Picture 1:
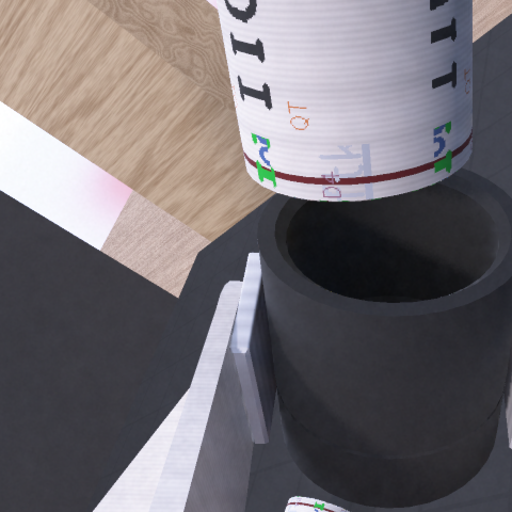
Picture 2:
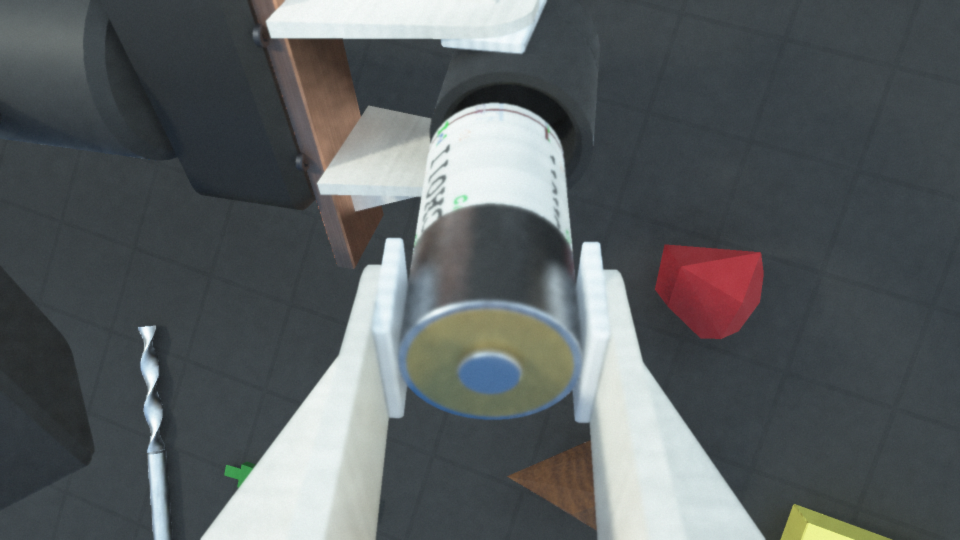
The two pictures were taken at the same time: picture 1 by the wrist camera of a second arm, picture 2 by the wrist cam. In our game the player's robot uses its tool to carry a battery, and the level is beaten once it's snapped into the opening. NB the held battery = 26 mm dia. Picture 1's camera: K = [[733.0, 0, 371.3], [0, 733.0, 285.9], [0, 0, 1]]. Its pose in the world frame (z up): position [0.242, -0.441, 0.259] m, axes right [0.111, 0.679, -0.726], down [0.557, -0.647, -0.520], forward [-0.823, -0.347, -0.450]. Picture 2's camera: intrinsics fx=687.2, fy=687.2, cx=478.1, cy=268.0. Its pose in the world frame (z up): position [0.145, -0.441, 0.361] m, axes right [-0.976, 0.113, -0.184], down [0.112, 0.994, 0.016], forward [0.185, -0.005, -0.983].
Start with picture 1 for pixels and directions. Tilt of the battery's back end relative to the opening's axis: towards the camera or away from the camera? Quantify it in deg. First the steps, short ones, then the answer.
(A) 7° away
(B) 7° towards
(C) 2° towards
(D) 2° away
Tip at (358, 152)
10 mm back along its center line: (351, 66)
If it were straight, that would be at (357, 70)
The difference has a component of 4.9 px away from the camera
At about 3.93 px/mm, that's 4.9 / 3.93 = 1.2 mm
Its back end leans asin(1.2 / 10) = 7° that way, so its tip points towards the camera
Answer: A
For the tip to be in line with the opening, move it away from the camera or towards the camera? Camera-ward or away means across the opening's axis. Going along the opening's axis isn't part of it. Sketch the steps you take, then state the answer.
Picture 1: tip at (358, 152), opening at (392, 224)
Picture 2: tip at (495, 162), opening at (510, 144)
Let g be the gap along the axis, d the offset away from picture 1's camera, and s the offset to the right in picture 1
s ≈ -4.1 mm
In picture 1 it looks 8.2 mm out along the axis: 0.81 g + 0.58 d + 0.02 s = 8.2
In picture 2 it looks -2.1 mm across the axis (right is positive): 0.98 d + 0.22 s = -2.1
Solving: g = 11.1 mm, d = -1.2 mm
Answer: Away
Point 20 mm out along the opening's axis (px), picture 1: (395, 74)
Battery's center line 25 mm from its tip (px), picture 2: (493, 248)
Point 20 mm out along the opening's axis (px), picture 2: (497, 209)
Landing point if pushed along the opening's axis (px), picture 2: (502, 128)
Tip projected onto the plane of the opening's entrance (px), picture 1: (360, 230)
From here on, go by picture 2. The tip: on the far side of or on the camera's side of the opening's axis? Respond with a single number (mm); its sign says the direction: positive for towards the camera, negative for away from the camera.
3.7
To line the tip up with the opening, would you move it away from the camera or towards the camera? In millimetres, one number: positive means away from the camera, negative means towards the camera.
3.7
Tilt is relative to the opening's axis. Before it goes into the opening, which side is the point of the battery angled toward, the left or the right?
It's angled toward the left.
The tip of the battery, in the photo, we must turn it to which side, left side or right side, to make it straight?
right
